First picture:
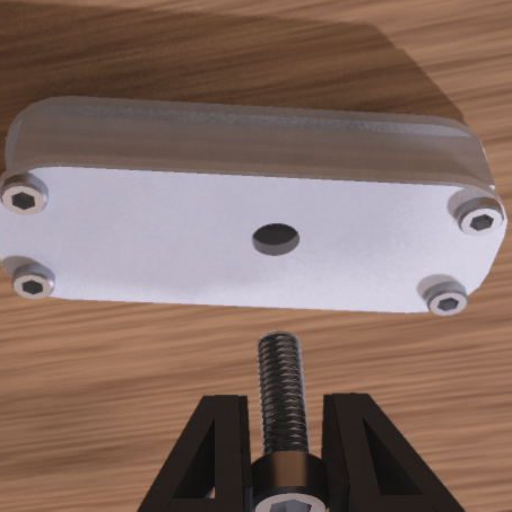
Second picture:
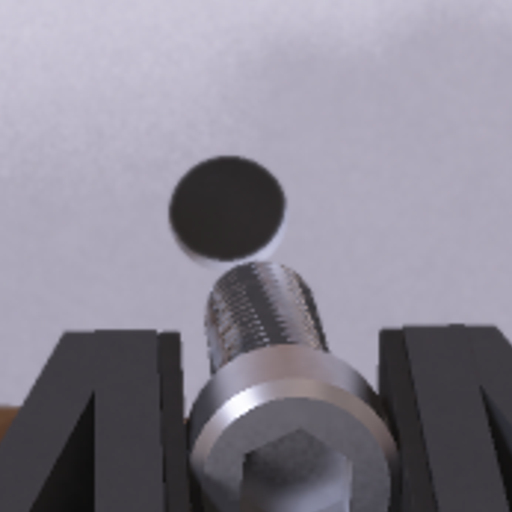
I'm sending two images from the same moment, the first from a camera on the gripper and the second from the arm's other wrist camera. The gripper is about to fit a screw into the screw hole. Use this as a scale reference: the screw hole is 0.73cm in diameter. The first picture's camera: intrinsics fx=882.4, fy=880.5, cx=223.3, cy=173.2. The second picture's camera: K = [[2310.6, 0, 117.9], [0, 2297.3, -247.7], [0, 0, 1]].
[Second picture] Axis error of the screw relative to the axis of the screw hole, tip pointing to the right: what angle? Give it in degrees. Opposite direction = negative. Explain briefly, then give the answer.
Tip at (259, 312)
20 mm back along its center line: (289, 457)
If it were straight, that would be at (289, 456)
The difference has a component of 0.2 px to the left
At about 22.59 px/mm, that's 0.2 / 22.59 = 0.0 mm
Its back end leans asin(0.0 / 20) = 0° that way
So: 0
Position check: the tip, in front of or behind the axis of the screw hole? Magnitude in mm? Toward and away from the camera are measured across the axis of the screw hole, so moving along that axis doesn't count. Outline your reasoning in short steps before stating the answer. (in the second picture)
The second picture: tip at (259, 312), screw hole at (228, 214)
The first picture: tip at (278, 342), screw hole at (275, 239)
Let g be the gap along the axis, d the offset away from the second picture's camera, and s the offset to the right in the second picture
s ≈ 0.6 mm
In the second picture it looks 5.3 mm out along the axis: 0.28 g + 0.96 d - 0.01 s = 5.3
In the first picture it looks 13.9 mm out along the axis: 0.74 g - 0.67 d + 0.07 s = 13.9
Solving: g = 18.8 mm, d = 0.1 mm
So: Behind, 0.1 mm
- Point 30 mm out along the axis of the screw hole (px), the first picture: (288, 416)
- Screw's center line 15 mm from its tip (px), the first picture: (285, 443)
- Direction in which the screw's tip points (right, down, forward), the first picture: [-0.01, -0.69, 0.73]
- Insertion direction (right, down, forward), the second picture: [-0.01, -0.08, 1.00]
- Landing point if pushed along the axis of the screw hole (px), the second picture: (239, 214)
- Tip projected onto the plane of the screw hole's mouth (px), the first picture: (271, 239)
